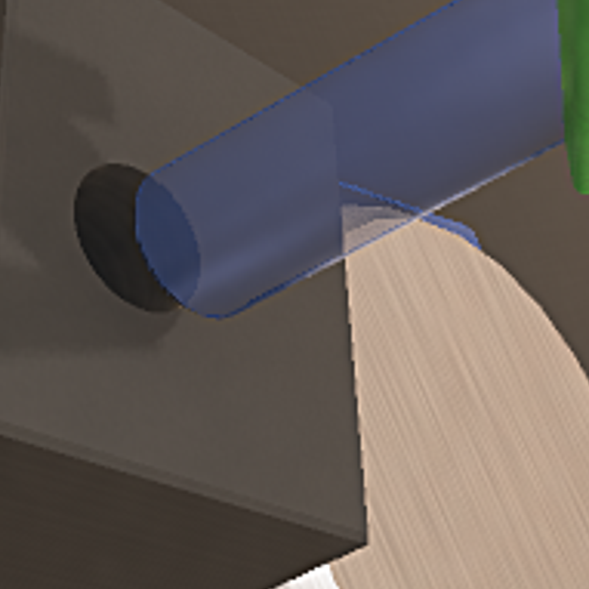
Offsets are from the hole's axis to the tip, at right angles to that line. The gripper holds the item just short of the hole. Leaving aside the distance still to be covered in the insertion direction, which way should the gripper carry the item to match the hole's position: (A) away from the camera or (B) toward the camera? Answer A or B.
A
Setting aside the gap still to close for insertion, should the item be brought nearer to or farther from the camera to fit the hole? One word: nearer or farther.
farther
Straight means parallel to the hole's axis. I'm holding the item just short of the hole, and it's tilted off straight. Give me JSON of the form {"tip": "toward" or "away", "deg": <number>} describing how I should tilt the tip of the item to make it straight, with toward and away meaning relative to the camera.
{"tip": "away", "deg": 1.9}
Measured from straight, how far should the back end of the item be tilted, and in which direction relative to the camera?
1.9°, toward the camera
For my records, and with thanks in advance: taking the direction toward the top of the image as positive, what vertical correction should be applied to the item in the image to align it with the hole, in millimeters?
+3.4 mm
